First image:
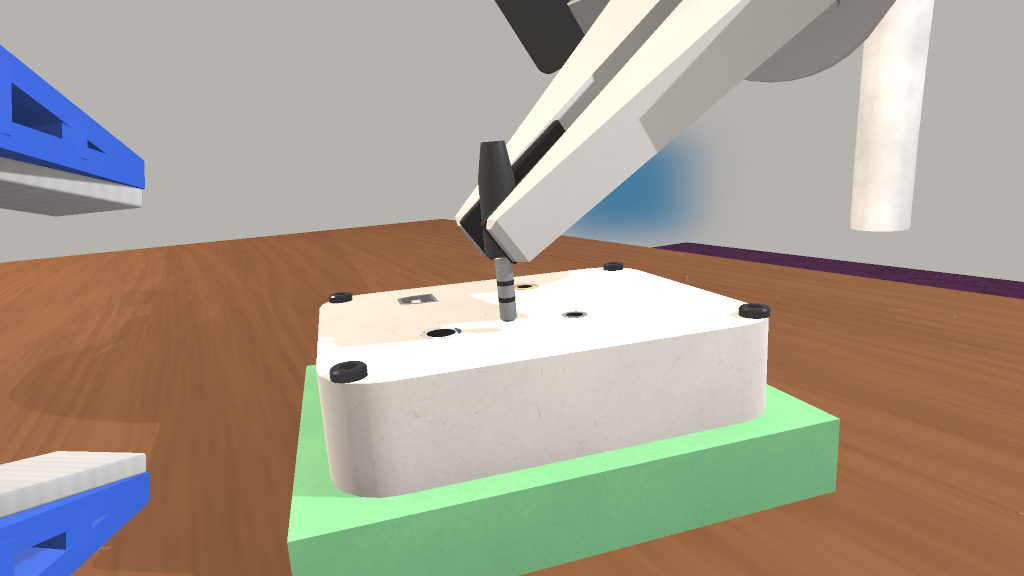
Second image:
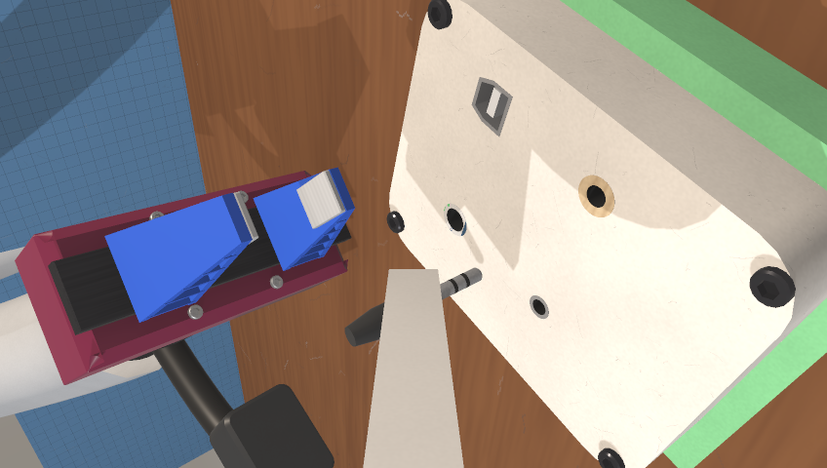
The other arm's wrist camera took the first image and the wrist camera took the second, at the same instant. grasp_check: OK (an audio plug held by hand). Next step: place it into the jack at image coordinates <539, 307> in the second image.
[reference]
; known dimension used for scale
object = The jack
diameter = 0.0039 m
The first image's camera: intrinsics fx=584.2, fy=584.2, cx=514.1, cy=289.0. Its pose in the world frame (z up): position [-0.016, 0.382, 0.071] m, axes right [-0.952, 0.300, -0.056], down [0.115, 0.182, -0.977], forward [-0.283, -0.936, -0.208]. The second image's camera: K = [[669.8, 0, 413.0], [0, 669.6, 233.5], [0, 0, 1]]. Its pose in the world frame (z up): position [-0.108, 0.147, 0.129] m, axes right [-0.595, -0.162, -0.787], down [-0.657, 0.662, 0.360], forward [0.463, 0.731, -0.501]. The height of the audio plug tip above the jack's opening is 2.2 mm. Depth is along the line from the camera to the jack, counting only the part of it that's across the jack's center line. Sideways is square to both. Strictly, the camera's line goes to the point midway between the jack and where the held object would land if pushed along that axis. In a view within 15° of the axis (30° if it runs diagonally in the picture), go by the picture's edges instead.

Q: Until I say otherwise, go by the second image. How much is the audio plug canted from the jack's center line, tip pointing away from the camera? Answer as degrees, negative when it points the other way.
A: -2

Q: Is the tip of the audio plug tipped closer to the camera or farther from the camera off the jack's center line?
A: Closer

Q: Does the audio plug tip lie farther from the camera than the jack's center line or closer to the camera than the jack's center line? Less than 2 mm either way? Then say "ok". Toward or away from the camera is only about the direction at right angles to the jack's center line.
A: Farther

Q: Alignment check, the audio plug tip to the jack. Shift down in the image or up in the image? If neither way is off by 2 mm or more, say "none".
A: Down

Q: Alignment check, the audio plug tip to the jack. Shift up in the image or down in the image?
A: Down

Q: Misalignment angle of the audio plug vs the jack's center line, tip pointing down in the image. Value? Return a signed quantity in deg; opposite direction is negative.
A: 1

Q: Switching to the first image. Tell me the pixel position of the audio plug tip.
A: [508, 320]

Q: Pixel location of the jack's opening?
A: [574, 314]

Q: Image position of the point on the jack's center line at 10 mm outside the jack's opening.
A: [573, 271]

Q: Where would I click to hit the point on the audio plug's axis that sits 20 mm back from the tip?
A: [500, 224]

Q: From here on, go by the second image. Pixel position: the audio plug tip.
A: [478, 273]

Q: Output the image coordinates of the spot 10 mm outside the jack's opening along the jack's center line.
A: [507, 326]

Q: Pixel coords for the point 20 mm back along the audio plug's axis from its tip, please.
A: [411, 306]

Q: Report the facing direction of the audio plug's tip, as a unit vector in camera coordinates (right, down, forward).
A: [0.81, -0.35, 0.46]

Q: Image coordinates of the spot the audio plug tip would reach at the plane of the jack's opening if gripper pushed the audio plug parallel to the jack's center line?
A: [485, 269]

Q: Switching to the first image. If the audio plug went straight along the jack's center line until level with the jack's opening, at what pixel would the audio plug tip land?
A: [509, 330]
